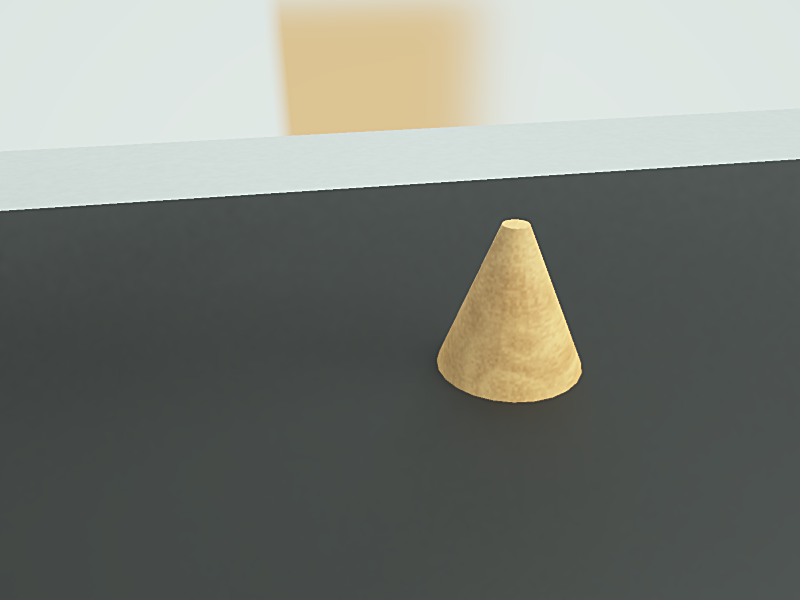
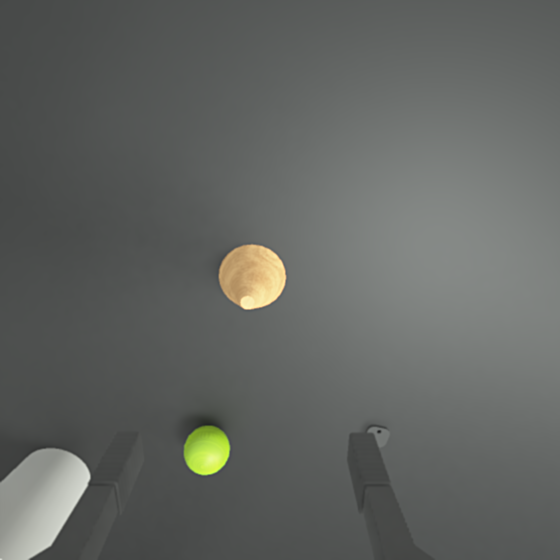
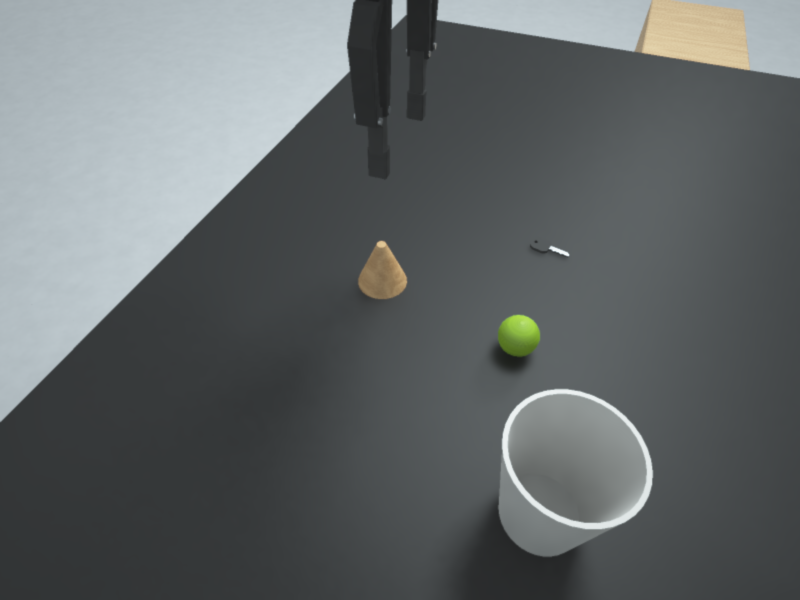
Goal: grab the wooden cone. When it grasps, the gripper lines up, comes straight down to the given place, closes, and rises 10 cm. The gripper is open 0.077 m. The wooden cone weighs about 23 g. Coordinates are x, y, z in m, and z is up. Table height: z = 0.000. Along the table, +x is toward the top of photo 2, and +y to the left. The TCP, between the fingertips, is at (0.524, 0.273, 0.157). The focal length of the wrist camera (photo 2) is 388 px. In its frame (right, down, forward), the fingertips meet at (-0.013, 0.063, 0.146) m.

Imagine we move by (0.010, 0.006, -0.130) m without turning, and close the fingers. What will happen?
It's held firmly, and lifts cleanly.

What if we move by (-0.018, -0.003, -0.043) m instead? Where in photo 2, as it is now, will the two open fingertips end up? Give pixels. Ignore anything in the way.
(181, 411) and (336, 412)

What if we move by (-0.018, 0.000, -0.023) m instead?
(164, 442) and (336, 442)

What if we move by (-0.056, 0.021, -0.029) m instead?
(132, 495) and (288, 495)

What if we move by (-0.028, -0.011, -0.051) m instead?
(201, 418) and (348, 419)
